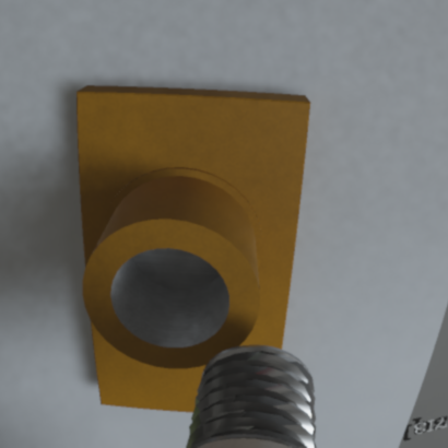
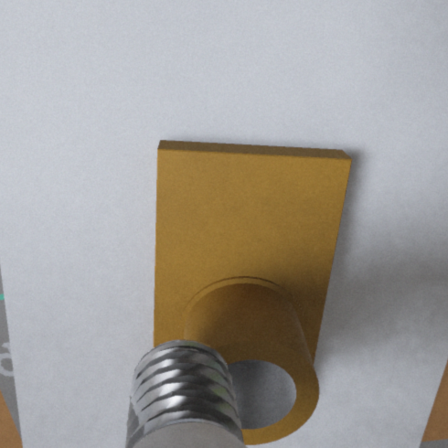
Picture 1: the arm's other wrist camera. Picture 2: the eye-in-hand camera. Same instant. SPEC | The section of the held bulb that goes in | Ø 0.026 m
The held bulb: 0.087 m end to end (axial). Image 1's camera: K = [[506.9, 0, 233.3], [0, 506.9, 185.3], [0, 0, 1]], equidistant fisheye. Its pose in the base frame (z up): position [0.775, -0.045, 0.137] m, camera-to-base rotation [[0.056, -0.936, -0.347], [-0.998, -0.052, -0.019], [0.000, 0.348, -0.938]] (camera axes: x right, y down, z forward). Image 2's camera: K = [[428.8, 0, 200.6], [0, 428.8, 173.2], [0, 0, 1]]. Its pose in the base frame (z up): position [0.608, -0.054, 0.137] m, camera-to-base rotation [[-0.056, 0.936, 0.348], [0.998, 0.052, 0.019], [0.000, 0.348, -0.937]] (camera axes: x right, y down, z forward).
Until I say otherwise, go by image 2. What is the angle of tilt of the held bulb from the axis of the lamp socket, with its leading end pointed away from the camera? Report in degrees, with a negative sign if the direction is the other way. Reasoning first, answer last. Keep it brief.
If it were straight, the held bulb would be seen about 46° from end-on
It's seen about 42° from end-on
Its back end leans 46 - 42 = 4° nearer to the camera, so its leading end points further from the camera
Answer: 4

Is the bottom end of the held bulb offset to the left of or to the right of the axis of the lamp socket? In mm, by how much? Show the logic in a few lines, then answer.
Leading end at [181, 378], lamp socket at [250, 395]
Gap along the axis ≈ 9.3 mm
Pushed straight in, it lands at [182, 352]
Its miss has a component of 65.5 px to the left
Scale that way ≈ 3.49 px/mm
Offset = 65.5 / 3.49 = 18.8 mm
Answer: 18.8 mm left

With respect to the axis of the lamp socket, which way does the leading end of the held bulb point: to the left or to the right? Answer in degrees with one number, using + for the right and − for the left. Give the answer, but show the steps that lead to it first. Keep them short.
Leading end at [181, 378]
10 mm back along its center line: [183, 409]
If it were straight, that would be at [179, 411]
The difference has a component of 3.8 px to the right
At about 4.2 px/mm, that's 3.8 / 4.2 = 0.9 mm
Its back end leans asin(0.9 / 10) = 5° that way, so its leading end points to the left
Answer: -5

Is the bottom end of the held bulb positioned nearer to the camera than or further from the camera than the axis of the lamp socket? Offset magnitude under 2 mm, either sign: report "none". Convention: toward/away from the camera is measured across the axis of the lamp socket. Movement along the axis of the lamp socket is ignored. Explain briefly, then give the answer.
Image 2: leading end at [181, 378], lamp socket at [250, 395]
Image 1: leading end at [256, 382], lamp socket at [169, 301]
Let g be the gap along the axis, d the offset away from image 2's camera, and s the offset to the right in image 2
s ≈ -18.8 mm
In image 2 it looks -5.6 mm out along the axis: 0.74 g + 0.67 d + 0.06 s = -5.6
In image 1 it looks 14.7 mm out along the axis: 0.56 g - 0.8 d + 0.22 s = 14.7
Solving: g = 9.3 mm, d = -17.0 mm
Answer: Nearer
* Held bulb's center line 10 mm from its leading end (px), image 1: [254, 416]
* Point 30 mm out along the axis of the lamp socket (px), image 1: [151, 393]
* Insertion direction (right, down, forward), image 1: [0.00, -0.35, 0.94]
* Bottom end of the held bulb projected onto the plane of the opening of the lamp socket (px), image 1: [255, 357]

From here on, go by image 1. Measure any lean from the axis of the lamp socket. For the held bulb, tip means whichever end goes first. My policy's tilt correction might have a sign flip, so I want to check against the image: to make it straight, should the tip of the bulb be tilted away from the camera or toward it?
The tip should be tilted away from the camera.

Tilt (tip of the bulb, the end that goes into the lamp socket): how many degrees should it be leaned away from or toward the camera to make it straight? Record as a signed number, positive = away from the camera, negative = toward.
4°

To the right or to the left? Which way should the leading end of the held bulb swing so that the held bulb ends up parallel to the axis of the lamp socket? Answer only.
Left

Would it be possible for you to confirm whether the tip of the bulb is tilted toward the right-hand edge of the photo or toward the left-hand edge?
It is tilted toward the right-hand edge.
